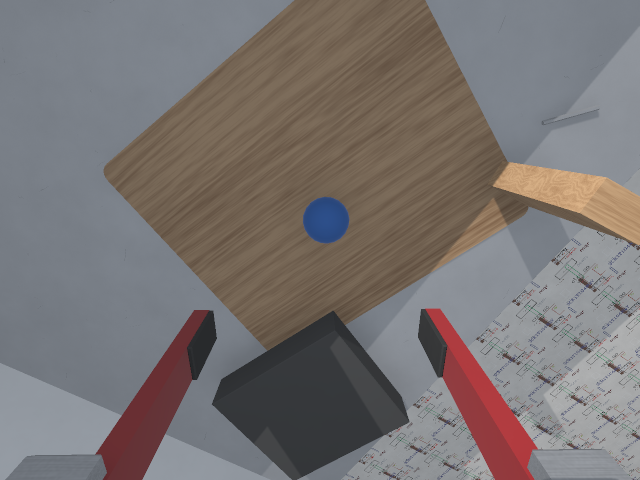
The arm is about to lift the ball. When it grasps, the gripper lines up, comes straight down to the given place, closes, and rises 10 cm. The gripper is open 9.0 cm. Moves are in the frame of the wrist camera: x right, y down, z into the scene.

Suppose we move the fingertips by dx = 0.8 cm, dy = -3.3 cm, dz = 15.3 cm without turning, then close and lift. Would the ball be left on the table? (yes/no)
yes
